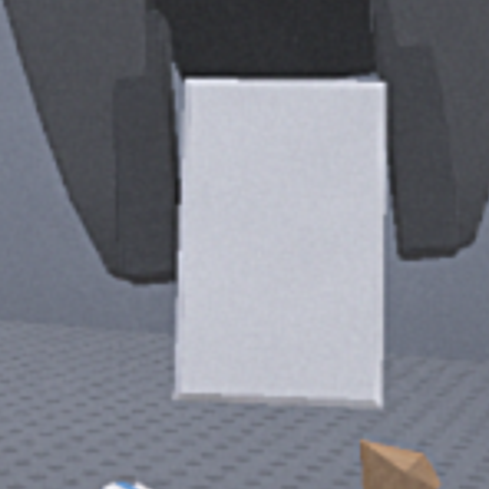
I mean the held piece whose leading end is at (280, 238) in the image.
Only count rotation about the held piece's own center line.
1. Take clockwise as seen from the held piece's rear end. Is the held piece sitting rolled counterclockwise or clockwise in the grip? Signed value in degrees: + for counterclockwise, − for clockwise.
7
